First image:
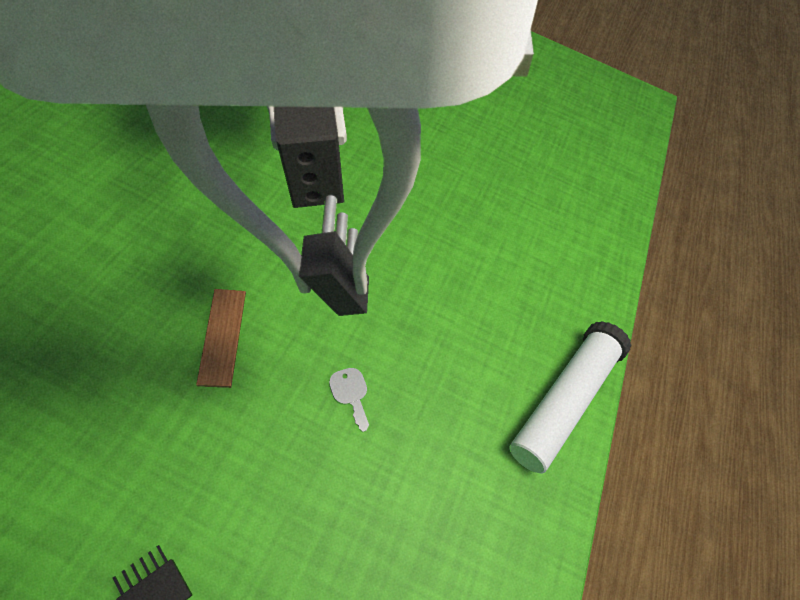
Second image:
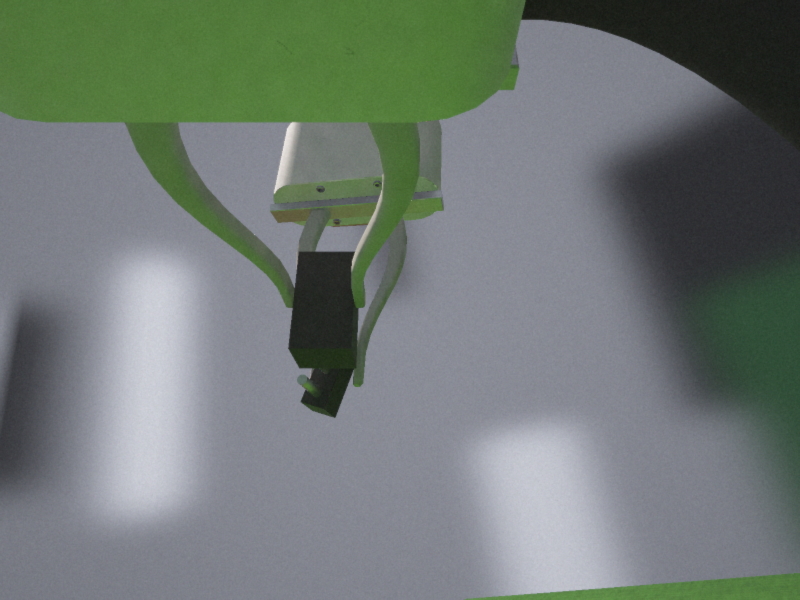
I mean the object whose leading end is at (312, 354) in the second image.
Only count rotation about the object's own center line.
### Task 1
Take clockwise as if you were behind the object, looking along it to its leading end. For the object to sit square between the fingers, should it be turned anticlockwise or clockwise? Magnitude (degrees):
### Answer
clockwise, 16 degrees
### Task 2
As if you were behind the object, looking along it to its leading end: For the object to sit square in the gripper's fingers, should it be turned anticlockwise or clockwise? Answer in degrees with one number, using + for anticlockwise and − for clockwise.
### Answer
-16
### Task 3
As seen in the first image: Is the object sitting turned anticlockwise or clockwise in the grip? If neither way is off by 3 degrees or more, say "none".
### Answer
anticlockwise
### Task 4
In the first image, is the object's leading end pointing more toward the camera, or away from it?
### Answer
away
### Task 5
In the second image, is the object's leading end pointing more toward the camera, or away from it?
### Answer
toward
